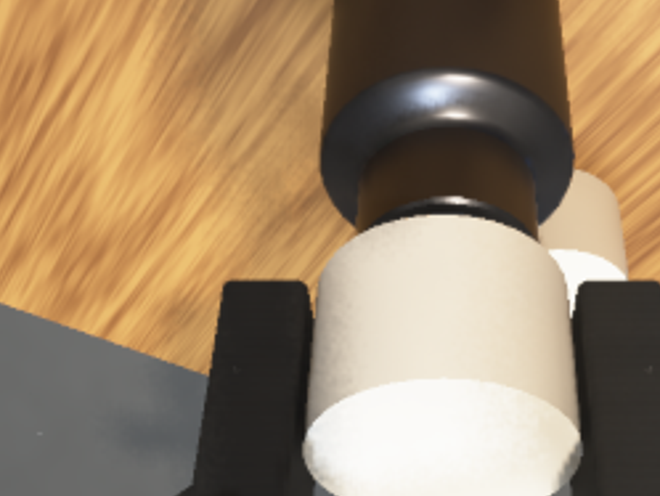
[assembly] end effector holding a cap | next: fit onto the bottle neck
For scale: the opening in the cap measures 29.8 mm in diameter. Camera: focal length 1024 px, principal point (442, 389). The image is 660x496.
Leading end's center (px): (442, 301)
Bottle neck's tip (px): (447, 266)
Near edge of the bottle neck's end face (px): (447, 203)
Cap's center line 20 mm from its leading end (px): (442, 423)
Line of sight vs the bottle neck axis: 49°
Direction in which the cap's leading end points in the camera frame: [0.00, -0.83, 0.56]
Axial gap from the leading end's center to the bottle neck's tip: 16 mm
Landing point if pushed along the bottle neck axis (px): (442, 215)

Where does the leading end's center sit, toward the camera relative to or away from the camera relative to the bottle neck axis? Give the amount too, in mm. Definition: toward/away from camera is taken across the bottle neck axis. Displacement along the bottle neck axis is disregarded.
Toward, 11 mm

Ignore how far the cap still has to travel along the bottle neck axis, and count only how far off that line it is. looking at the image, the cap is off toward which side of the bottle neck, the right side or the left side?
the left side
